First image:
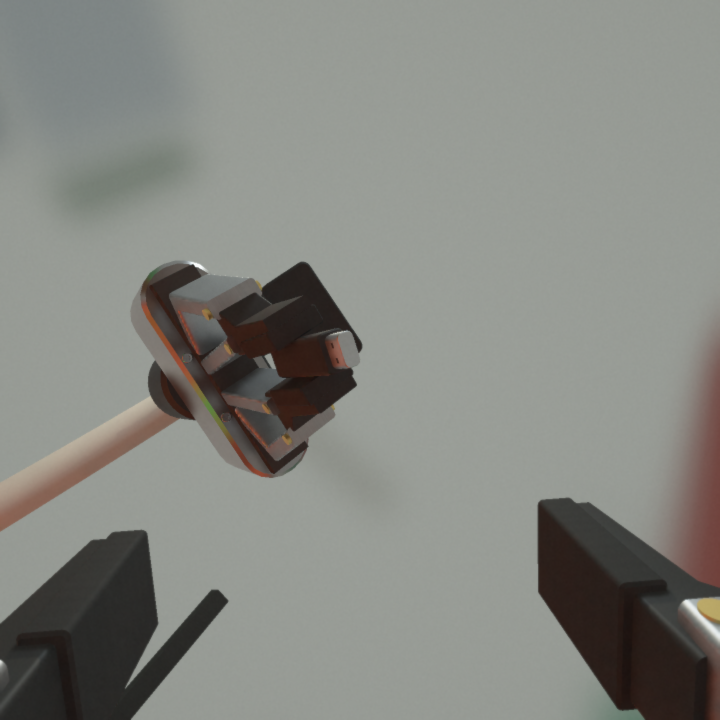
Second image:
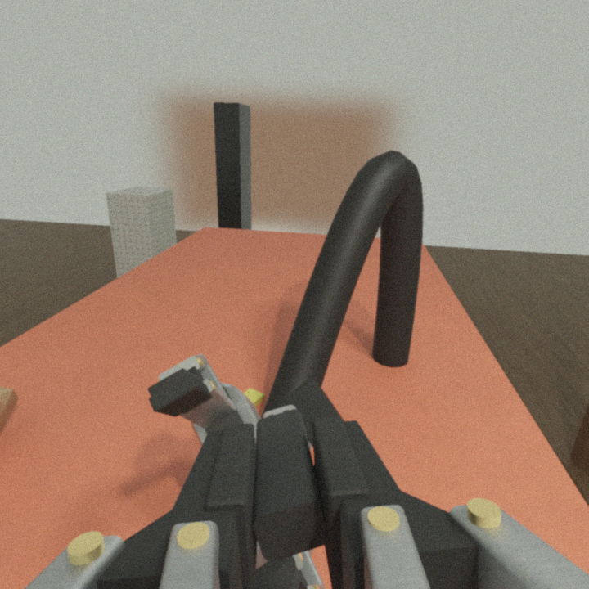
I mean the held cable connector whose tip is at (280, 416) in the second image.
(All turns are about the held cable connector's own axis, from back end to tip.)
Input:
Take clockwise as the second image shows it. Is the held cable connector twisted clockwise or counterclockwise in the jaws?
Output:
counterclockwise
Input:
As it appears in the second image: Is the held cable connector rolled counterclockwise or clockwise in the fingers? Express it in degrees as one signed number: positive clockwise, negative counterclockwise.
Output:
-13
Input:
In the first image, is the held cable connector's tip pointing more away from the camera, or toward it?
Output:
toward
